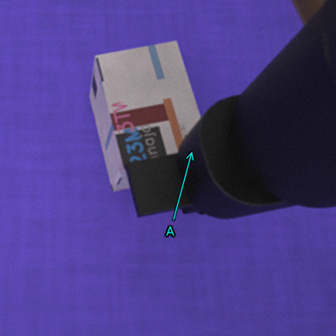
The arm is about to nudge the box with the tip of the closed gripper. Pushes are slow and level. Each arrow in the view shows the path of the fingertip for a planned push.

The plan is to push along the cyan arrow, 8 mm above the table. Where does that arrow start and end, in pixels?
From [173, 219] to [191, 152]

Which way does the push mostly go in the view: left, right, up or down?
up

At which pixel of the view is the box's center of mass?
[142, 120]

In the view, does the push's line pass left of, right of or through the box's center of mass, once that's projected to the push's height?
Right of it

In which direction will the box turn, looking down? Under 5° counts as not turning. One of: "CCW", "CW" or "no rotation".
CCW
